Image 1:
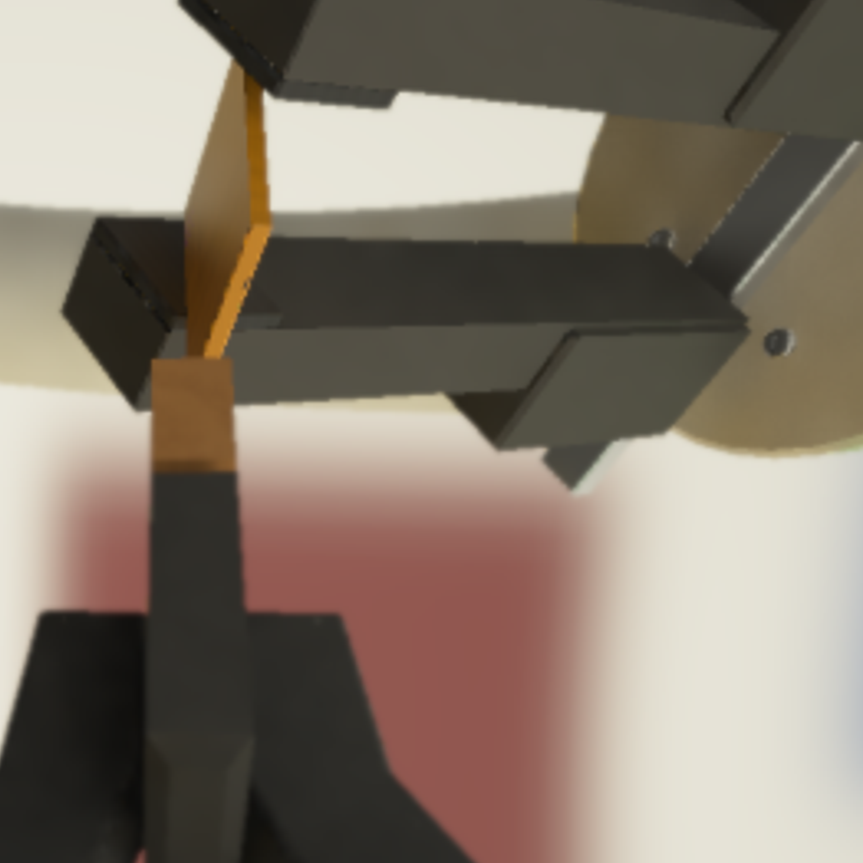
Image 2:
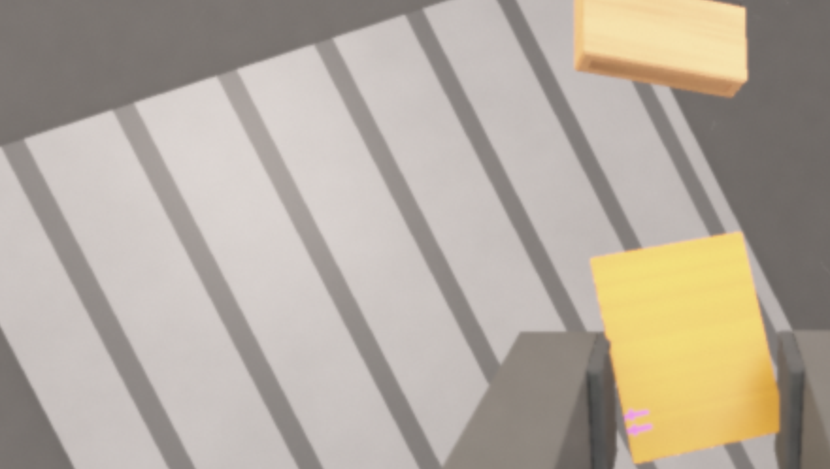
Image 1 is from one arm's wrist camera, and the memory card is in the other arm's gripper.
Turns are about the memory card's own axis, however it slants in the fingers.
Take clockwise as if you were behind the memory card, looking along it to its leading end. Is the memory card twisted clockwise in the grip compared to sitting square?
Yes
